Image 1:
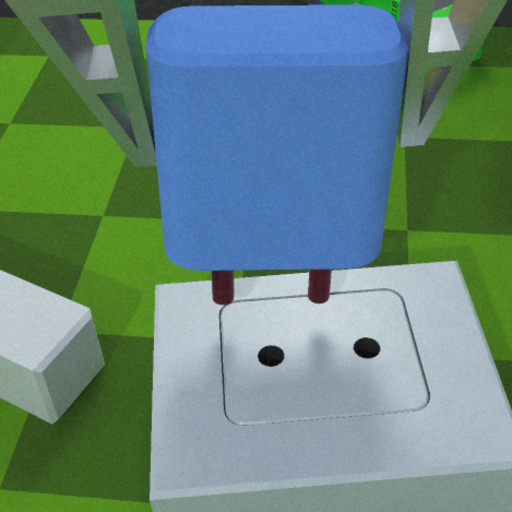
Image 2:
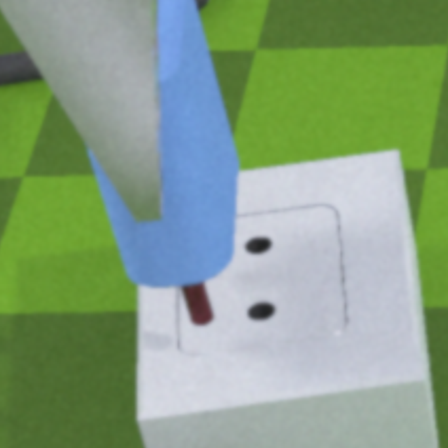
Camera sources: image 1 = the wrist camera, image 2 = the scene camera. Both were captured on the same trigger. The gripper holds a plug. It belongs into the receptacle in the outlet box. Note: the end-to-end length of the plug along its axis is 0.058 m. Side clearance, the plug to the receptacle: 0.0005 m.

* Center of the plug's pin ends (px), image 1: [270, 298]
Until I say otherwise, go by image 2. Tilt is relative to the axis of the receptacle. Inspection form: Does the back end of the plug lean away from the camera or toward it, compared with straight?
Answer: The back end leans 3.0° away from the camera.
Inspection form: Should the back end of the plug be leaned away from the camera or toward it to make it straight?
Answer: The back end should be leaned 3.0° toward the camera.
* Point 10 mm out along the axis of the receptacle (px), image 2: [250, 237]
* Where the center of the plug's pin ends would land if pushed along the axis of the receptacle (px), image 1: [271, 320]
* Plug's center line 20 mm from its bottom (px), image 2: [179, 200]
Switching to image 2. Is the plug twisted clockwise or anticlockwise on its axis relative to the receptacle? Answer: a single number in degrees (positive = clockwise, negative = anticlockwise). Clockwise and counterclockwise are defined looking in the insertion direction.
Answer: 2.7
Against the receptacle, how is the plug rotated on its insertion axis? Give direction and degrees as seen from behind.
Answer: Clockwise 2.7°
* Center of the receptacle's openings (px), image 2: [259, 277]
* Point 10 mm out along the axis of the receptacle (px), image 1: [319, 318]
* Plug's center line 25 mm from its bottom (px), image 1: [273, 199]
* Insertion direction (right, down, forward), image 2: [0.07, 0.71, 0.70]
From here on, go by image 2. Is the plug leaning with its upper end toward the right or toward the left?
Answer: Its upper end is leaning toward the left.
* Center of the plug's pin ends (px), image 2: [205, 287]
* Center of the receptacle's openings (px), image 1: [319, 351]
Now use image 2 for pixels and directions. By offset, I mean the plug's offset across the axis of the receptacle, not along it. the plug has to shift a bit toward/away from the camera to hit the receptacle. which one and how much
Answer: away, 7 mm
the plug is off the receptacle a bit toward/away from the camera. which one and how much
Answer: toward, 7 mm
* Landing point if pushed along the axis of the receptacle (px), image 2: [212, 314]
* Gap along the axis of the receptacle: 0.007 m
